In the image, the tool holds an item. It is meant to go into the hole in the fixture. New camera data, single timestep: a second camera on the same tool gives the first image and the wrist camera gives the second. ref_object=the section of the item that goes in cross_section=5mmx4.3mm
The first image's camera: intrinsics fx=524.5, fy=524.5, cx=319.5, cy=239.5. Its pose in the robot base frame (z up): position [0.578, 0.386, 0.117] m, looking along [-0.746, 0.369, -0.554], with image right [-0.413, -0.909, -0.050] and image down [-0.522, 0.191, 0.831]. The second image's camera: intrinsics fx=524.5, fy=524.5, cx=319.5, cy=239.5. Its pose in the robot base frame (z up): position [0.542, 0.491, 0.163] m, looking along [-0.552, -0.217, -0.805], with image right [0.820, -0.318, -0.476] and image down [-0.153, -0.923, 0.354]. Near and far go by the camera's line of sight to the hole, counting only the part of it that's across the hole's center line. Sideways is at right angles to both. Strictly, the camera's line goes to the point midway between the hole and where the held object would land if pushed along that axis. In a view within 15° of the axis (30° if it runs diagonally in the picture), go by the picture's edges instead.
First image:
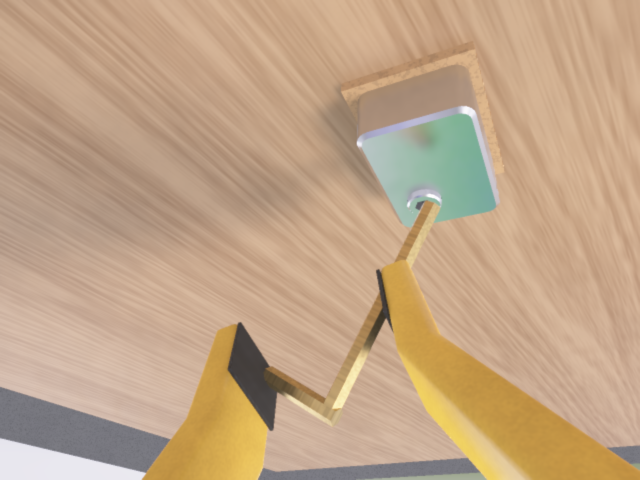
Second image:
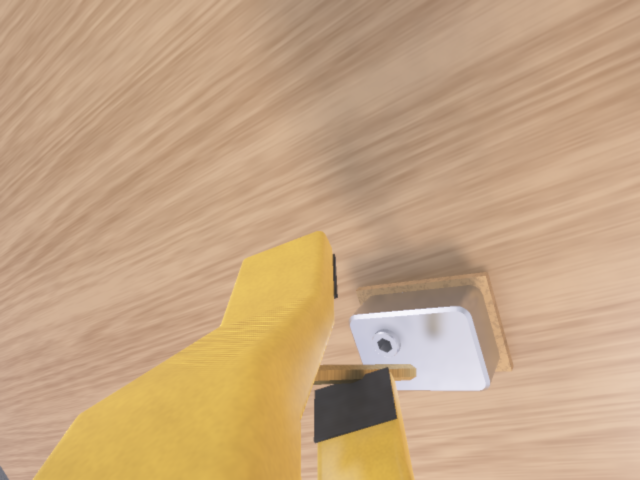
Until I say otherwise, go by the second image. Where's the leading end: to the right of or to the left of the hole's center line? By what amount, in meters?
right, 0.0116 m
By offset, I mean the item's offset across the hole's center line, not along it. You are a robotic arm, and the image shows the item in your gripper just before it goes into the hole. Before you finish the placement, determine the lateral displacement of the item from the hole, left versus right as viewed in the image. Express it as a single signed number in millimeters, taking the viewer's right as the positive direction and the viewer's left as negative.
+11.6 mm
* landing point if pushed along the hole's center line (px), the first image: [430, 177]
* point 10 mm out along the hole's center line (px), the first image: [426, 234]
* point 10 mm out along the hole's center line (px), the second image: [373, 361]
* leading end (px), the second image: [411, 372]
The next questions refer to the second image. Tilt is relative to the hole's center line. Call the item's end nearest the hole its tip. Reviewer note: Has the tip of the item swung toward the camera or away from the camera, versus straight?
The tip has swung 19° away from the camera.
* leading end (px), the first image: [432, 204]
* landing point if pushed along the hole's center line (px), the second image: [420, 356]
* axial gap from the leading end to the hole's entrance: 0.0091 m
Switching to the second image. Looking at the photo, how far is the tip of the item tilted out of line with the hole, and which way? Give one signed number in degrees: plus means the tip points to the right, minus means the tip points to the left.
27°
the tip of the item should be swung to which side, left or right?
left
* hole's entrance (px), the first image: [424, 205]
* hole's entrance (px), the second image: [384, 345]
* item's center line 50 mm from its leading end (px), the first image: [345, 378]
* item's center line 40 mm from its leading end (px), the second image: [326, 374]
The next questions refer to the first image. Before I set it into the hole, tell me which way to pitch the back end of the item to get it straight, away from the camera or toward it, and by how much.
Toward the camera by 16°
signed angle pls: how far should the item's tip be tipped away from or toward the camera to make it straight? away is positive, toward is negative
+16°
